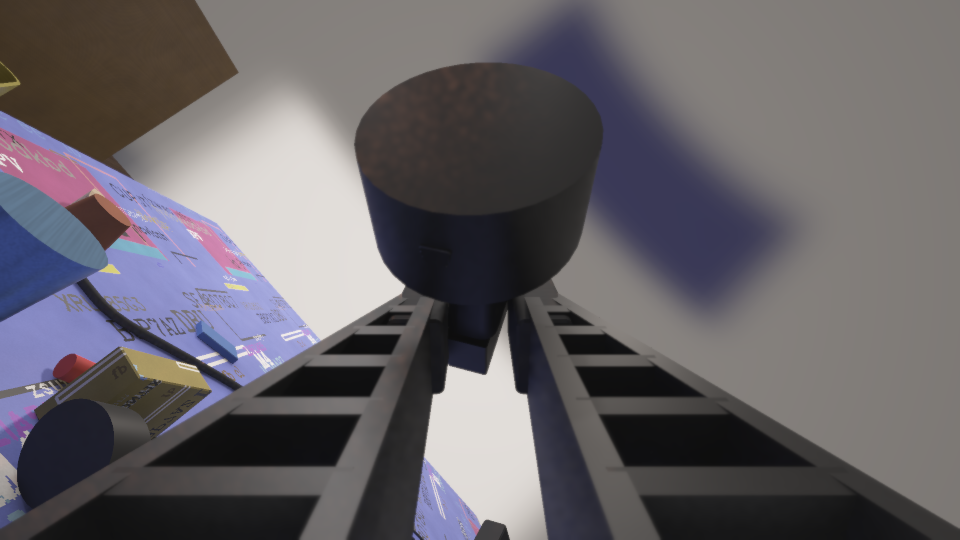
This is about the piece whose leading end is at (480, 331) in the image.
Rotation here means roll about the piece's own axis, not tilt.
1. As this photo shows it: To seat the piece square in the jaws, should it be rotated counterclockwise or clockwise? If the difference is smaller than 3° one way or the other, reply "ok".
counterclockwise

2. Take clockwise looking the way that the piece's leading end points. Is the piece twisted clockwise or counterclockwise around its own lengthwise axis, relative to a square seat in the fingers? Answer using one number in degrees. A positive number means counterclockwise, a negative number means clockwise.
-17
